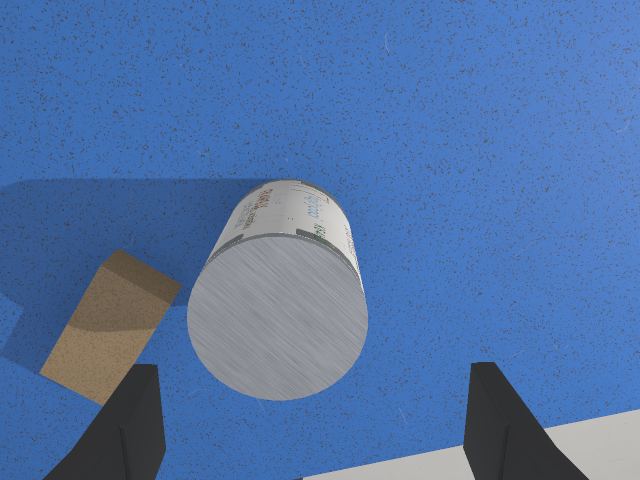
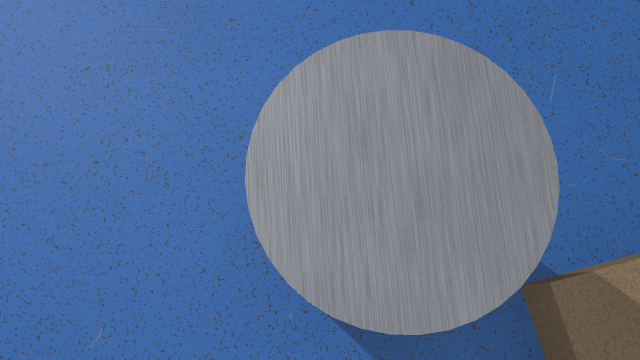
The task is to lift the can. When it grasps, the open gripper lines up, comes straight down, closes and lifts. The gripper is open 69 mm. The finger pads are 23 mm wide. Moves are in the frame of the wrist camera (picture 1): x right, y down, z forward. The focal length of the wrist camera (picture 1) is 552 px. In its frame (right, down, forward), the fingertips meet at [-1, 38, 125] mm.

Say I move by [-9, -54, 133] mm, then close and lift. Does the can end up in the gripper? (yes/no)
no

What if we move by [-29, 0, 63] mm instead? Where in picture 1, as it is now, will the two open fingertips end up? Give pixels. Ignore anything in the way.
[130, 350] and [333, 349]

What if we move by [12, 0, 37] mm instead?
[240, 371] and [475, 370]

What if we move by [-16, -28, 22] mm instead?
[123, 277] and [383, 276]

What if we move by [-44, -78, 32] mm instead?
[38, 99] and [282, 98]

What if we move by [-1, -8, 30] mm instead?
[189, 347] and [435, 346]

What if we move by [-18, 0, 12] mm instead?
[103, 393] and [381, 391]

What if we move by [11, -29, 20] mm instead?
[226, 275] and [488, 274]
